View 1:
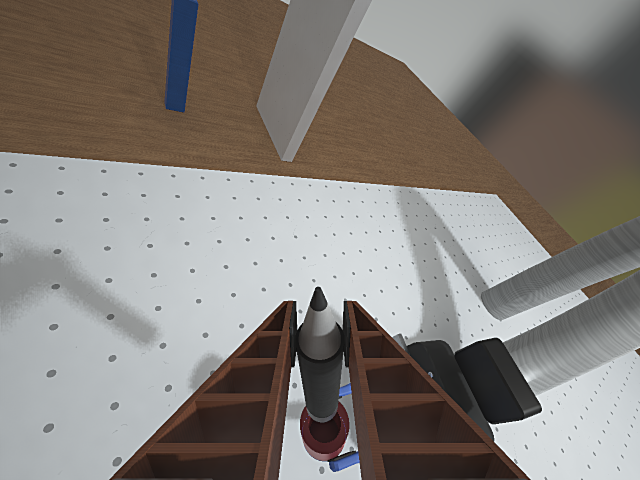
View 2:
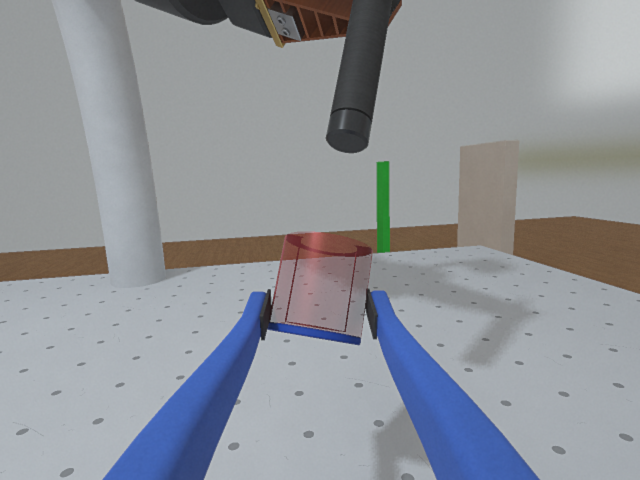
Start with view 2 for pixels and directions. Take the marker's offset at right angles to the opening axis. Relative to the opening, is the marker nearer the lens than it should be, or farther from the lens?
Farther
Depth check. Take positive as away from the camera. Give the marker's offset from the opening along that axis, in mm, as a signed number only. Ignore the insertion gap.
+1.8
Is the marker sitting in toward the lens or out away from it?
out
